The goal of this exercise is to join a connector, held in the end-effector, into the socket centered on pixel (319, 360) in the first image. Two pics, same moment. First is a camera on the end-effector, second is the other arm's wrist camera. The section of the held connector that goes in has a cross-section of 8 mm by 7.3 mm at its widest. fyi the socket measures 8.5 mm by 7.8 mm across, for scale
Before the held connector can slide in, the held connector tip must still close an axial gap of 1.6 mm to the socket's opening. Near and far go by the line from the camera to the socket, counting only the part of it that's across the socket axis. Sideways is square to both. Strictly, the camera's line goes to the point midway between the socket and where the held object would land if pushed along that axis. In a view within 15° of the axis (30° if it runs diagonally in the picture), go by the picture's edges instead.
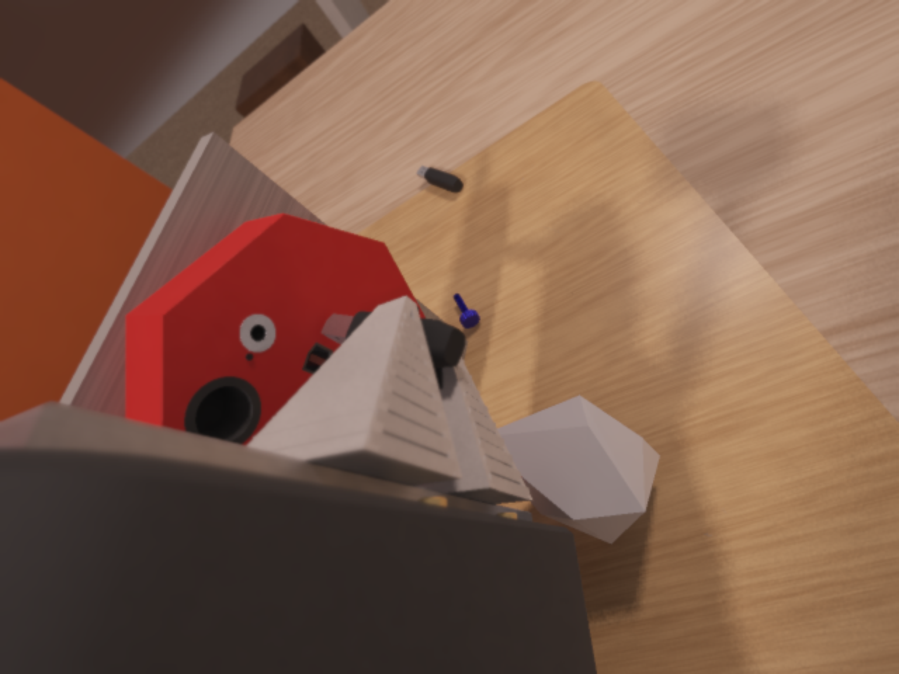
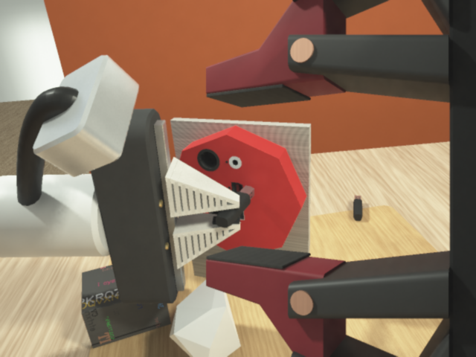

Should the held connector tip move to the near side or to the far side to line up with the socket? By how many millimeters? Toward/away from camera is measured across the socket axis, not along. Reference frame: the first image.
3.6 mm to the near side
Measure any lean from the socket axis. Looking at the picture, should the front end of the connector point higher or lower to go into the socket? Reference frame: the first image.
lower
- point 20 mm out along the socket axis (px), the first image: [366, 364]
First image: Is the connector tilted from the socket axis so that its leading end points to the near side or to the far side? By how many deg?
2 degrees to the far side
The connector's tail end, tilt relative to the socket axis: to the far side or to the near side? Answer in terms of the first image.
near side
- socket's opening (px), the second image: [237, 188]
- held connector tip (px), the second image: [250, 190]
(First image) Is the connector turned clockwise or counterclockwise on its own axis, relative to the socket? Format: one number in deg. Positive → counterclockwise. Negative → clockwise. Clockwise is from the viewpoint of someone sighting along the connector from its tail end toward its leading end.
-2
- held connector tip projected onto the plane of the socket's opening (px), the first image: [330, 327]
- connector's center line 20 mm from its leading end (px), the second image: [238, 203]
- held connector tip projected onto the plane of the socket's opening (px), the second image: [250, 189]
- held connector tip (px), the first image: [334, 327]
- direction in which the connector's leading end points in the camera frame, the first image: [-0.82, -0.12, 0.56]
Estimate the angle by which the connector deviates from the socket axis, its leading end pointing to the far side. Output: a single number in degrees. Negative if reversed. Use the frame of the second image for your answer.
-3
